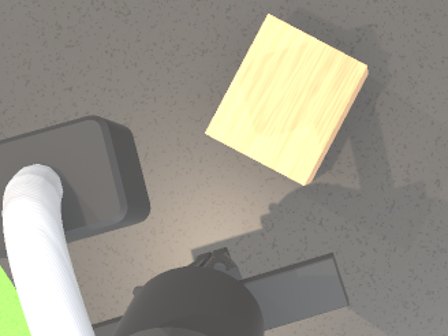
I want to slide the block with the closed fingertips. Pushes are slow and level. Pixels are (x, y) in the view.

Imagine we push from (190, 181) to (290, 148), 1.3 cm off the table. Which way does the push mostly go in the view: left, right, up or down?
right

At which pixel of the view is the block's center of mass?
(290, 102)

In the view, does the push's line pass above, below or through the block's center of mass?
Below it

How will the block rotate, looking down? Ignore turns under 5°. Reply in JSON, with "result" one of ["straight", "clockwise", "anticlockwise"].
{"result": "anticlockwise"}
